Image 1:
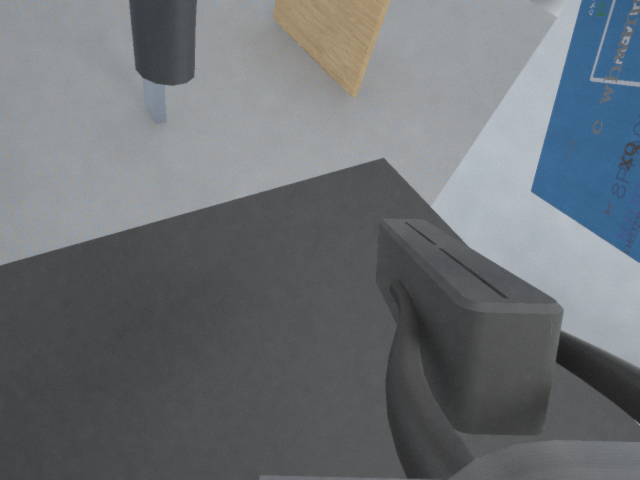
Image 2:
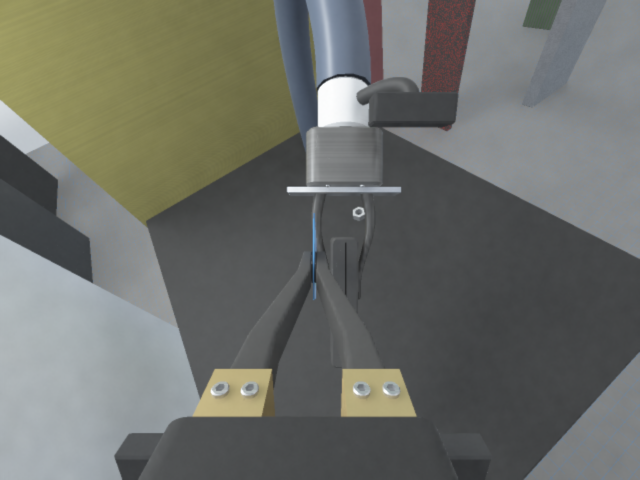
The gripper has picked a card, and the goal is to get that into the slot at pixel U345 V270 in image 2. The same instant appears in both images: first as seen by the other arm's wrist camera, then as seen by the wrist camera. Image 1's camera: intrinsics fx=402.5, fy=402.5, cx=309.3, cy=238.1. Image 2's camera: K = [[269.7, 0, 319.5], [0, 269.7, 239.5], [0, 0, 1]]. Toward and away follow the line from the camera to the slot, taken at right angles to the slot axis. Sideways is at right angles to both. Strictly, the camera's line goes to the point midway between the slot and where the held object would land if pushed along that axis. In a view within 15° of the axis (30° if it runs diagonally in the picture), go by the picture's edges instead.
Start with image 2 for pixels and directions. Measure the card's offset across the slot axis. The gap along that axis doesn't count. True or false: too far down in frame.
False

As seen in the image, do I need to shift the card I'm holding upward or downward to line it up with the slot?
downward

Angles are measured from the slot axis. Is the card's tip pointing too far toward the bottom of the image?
Yes

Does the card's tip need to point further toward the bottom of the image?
No

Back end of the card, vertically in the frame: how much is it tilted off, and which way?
13°, up

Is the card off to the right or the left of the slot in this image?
The left

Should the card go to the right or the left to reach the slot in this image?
The right

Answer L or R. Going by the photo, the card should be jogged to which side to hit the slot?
R
